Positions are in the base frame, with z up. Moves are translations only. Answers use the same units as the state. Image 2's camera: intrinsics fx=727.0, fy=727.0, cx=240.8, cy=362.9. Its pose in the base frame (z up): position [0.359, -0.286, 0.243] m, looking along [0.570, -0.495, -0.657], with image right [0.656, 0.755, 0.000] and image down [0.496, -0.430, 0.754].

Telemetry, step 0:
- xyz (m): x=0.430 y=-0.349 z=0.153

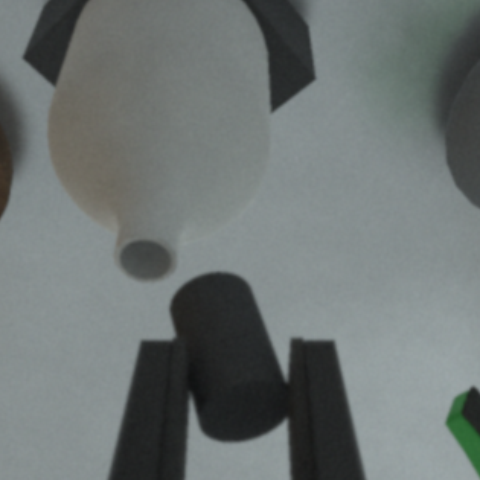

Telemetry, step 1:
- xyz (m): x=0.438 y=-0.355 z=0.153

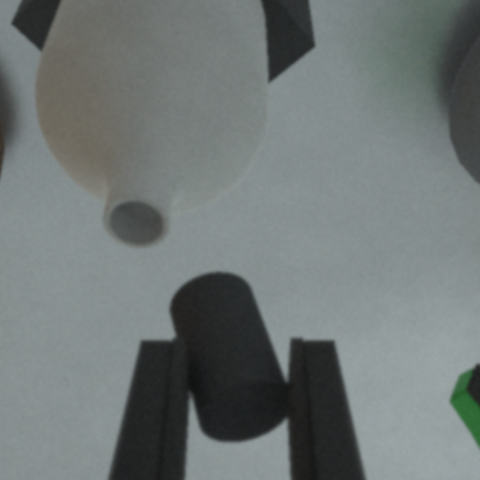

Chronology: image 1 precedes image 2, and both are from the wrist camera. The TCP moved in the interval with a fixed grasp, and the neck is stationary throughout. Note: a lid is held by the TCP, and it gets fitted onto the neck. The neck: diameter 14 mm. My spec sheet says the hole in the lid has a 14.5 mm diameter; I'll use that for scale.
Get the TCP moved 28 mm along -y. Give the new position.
x=0.438 y=-0.383 z=0.153
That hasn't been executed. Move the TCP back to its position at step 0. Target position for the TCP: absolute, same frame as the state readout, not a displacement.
x=0.430 y=-0.349 z=0.153
